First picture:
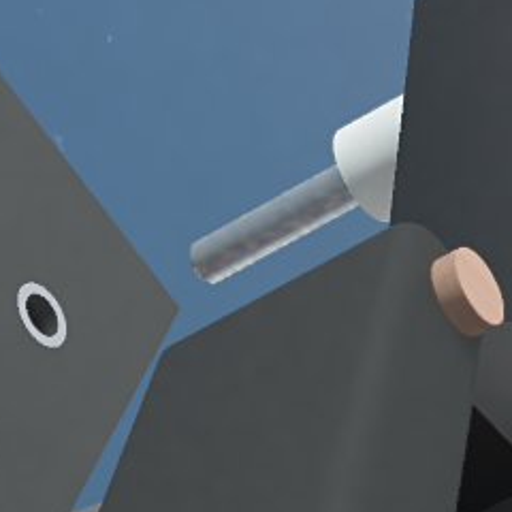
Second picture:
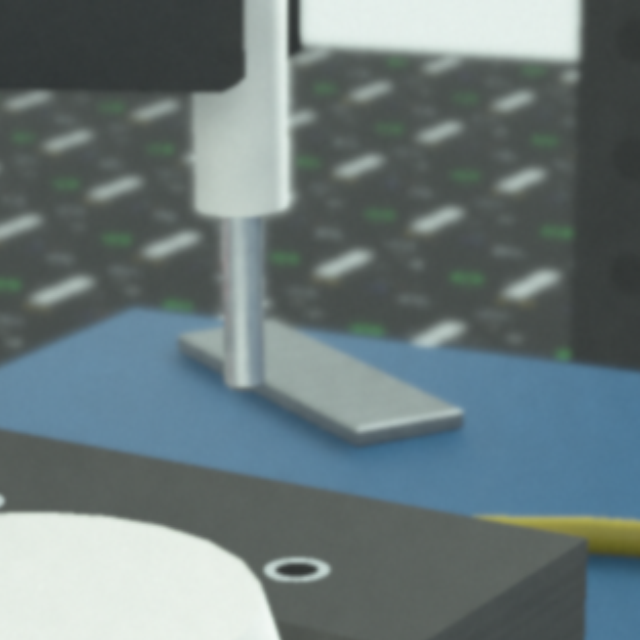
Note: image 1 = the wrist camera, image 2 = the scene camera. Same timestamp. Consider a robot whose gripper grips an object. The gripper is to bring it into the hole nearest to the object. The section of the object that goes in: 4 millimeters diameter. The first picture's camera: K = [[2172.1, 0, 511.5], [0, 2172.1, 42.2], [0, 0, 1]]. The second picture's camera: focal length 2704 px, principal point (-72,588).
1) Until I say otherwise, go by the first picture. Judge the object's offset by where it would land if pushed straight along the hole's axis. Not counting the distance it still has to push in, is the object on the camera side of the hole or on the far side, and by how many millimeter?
On the camera side, 3.9 mm.
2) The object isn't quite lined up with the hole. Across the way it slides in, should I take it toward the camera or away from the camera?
away
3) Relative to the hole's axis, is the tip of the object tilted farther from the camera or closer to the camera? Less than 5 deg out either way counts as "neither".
neither
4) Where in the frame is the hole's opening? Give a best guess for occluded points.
(41,315)
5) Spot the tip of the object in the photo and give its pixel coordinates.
(199,265)
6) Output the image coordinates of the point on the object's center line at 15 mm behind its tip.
(336,190)
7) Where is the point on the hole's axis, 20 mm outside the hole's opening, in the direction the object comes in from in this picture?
(211,220)
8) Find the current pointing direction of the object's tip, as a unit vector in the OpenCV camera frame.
[-0.83, 0.46, 0.32]
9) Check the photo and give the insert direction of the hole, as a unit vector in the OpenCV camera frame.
[-0.83, 0.46, 0.32]
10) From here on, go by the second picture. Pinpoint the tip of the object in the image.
(245,386)
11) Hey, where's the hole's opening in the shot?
(296,570)
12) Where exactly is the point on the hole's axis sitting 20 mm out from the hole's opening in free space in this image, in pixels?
(294,377)
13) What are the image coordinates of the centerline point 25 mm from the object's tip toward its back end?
(240,133)
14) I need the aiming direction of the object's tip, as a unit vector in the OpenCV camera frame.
[0.06, 0.93, 0.35]
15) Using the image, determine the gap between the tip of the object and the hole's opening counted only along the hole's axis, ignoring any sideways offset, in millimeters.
18.9 mm
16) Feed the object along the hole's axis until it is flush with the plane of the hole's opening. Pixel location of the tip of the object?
(248,567)
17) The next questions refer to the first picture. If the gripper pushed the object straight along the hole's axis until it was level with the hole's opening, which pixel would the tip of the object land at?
(36,354)
